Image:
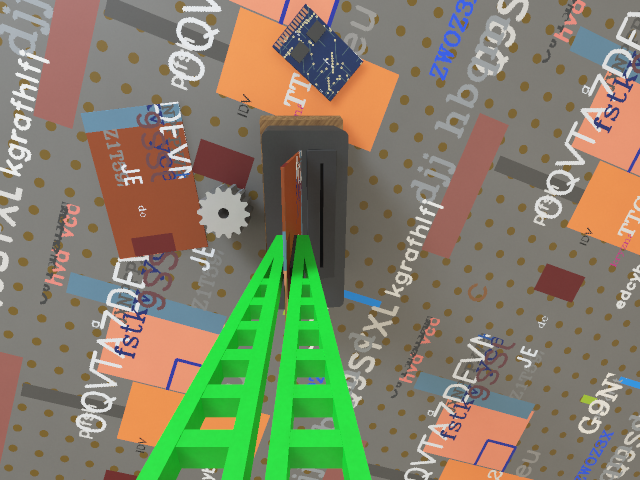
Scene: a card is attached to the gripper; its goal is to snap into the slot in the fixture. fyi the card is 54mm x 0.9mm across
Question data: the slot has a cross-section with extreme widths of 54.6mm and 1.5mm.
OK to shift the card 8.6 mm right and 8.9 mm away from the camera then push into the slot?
Not yet. Tilt the card's tail end 4° right and 6° away from the camera, pivoting on its tip. Then make that move, and guide it straight in.
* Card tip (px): (301, 207)
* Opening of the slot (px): (321, 218)
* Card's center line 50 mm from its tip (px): (294, 234)
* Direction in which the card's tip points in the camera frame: [0.00, -0.28, 0.96]
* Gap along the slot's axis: 3.4 mm
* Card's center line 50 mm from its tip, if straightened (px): (307, 244)
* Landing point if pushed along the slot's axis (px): (300, 205)
